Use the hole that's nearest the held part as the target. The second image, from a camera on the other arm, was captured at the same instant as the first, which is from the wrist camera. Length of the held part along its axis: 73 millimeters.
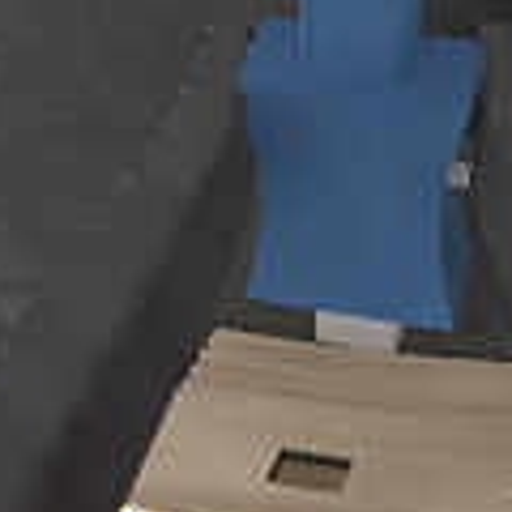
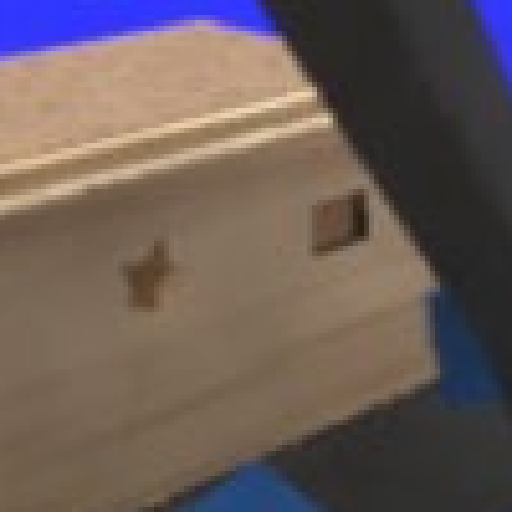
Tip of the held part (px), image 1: (361, 329)
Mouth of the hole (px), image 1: (309, 471)
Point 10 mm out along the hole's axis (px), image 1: (304, 422)
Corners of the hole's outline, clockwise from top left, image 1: (281, 448), (354, 459), (340, 494), (265, 481)
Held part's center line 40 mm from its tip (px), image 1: (361, 85)
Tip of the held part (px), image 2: (450, 309)
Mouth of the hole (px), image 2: (340, 222)
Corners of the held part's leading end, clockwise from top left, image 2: (418, 295), (474, 275), (480, 323), (425, 345)
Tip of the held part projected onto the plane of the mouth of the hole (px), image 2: (299, 262)
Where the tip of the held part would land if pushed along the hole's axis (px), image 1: (371, 462)
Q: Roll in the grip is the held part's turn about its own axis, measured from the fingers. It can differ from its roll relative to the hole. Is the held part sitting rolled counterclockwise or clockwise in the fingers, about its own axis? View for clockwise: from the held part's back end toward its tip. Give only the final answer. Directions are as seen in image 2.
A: Clockwise
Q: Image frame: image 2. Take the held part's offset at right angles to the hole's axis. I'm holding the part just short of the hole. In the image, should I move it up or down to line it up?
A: up
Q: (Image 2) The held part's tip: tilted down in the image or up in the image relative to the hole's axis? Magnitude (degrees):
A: Down, 5°
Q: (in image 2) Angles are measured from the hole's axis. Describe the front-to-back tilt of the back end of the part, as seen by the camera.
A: Leaning toward the camera
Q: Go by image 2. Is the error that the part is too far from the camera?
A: No
